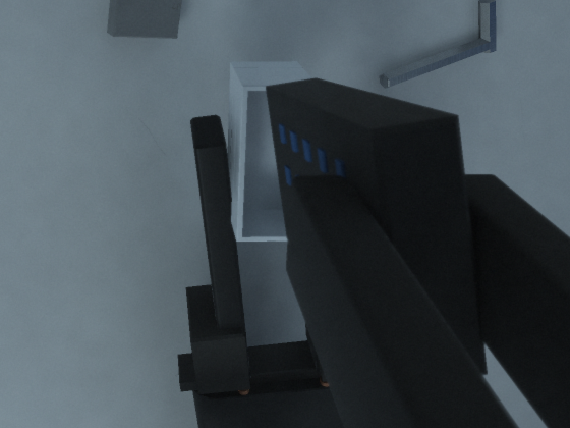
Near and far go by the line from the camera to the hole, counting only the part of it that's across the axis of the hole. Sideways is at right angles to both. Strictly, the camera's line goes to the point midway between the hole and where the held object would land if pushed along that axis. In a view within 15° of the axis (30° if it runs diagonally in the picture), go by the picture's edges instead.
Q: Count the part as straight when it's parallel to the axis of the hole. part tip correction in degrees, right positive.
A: 7.1

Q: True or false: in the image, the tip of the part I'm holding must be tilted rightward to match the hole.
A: True

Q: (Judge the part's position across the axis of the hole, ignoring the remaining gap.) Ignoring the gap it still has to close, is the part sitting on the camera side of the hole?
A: Yes

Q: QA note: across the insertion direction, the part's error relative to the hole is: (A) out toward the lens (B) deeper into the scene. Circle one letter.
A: A

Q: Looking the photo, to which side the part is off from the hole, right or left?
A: Right

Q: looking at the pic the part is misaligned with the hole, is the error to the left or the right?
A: to the right

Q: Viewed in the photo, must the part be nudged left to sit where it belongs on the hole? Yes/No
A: Yes

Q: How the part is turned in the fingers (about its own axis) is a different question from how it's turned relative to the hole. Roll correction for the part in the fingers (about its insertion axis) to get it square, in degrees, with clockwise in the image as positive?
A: 8.5°

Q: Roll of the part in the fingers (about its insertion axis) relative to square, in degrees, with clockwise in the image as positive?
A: -8.5°

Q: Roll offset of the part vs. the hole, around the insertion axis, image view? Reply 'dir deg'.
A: ccw 8.3

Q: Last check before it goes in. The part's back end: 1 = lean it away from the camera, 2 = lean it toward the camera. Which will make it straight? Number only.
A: 1
